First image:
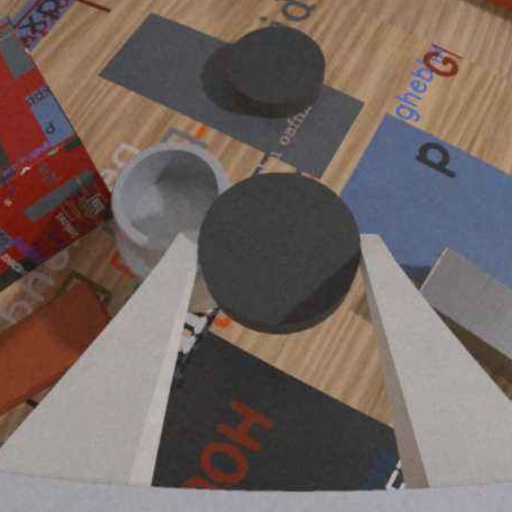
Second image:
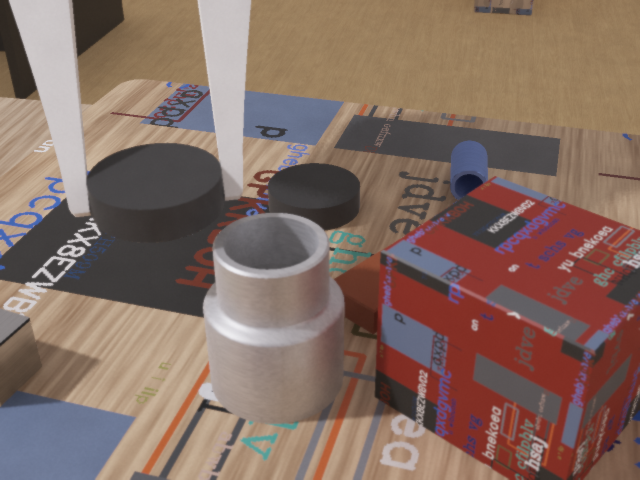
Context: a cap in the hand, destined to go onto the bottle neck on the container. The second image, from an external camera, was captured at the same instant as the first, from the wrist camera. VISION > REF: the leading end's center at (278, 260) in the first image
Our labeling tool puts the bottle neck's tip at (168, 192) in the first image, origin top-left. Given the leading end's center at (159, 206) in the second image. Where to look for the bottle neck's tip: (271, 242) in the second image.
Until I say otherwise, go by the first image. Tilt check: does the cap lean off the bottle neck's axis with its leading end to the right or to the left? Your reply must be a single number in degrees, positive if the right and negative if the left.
-1
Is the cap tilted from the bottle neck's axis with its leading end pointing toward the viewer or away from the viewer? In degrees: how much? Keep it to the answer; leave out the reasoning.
1 degree toward
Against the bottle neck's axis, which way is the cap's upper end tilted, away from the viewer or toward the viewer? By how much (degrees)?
1 degree away
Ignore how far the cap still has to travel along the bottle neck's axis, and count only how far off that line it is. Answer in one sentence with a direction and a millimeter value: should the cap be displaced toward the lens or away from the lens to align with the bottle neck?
It should be displaced 28.1 mm away from the lens.
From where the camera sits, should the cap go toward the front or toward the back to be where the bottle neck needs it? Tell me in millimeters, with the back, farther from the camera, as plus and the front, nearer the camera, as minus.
+28.1 mm
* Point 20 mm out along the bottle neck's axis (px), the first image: (156, 159)
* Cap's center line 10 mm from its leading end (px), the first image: (279, 246)
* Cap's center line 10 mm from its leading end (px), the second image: (155, 178)
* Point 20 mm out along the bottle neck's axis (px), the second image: (268, 182)
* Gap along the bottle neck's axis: 3.9 mm
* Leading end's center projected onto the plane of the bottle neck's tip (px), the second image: (160, 217)
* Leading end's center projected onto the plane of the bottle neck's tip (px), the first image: (278, 265)
